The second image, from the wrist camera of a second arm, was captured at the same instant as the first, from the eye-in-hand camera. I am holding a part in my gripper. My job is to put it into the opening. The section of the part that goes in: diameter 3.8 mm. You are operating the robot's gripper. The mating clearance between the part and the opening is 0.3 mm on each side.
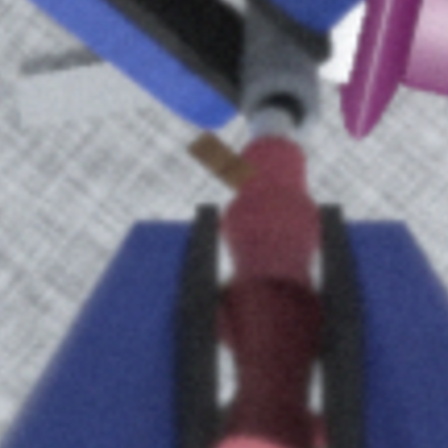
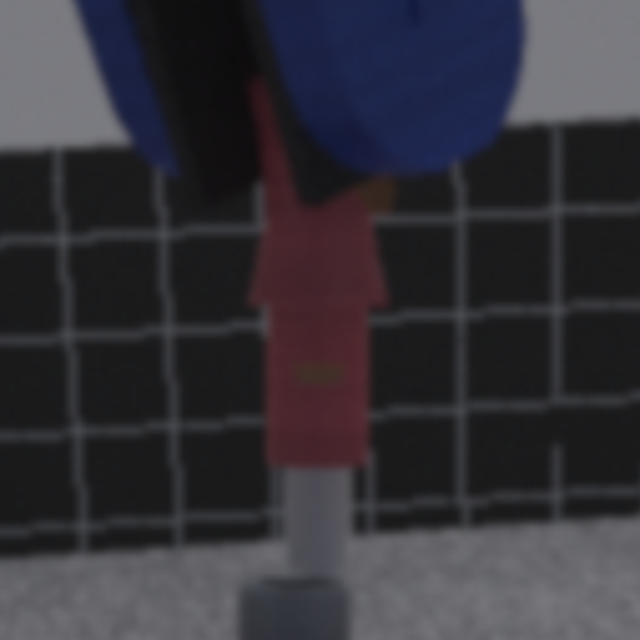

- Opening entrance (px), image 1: (282, 112)
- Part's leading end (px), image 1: (271, 126)
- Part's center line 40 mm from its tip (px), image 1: (273, 418)
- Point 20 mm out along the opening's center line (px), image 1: (284, 238)
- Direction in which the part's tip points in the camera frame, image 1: [0.00, -0.48, 0.88]
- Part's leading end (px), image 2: (317, 569)
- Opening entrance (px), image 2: (294, 581)
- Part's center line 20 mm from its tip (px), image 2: (317, 237)
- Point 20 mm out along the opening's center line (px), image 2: (294, 249)
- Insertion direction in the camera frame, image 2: [0.00, 0.99, 0.13]
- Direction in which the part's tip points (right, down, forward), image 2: [0.00, 0.99, 0.13]
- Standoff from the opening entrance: 0.0007 m
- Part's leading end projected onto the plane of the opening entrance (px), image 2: (317, 580)
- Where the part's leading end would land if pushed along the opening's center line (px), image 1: (271, 122)
